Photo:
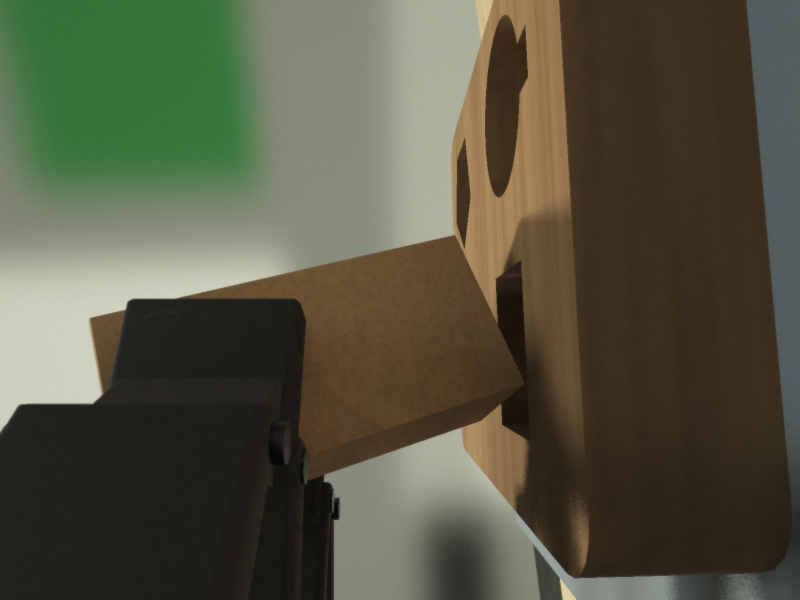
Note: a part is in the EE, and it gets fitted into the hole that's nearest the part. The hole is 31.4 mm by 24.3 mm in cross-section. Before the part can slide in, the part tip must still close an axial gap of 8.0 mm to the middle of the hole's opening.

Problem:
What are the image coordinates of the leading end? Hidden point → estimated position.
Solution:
(469, 331)
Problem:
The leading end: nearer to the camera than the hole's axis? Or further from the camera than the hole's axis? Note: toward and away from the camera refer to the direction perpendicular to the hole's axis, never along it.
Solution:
nearer
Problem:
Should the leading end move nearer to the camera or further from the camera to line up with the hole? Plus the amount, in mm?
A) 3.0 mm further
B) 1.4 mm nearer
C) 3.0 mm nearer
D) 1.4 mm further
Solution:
D
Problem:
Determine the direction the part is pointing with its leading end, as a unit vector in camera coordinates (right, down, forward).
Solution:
[0.92, -0.24, 0.31]
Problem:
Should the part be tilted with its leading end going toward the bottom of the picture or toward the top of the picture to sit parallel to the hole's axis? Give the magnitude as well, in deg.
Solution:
14° down
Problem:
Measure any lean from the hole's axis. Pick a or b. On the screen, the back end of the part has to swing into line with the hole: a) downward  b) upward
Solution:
b
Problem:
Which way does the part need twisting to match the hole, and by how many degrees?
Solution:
Clockwise, 20°
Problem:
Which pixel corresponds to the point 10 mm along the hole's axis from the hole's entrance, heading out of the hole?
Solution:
(459, 351)
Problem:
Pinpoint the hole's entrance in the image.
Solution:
(510, 350)
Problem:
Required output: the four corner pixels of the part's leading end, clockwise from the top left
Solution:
(455, 234), (526, 383), (482, 420), (427, 292)
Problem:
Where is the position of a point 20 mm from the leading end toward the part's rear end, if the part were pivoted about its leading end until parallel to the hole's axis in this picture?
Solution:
(365, 334)
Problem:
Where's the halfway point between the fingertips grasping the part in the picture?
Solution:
(246, 351)
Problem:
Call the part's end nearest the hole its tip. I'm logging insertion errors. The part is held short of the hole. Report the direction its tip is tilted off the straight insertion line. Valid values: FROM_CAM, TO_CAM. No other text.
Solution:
FROM_CAM
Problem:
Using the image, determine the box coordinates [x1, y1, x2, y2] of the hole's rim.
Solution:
[495, 259, 530, 441]
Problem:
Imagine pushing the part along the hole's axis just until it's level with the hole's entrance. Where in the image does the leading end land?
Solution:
(511, 330)
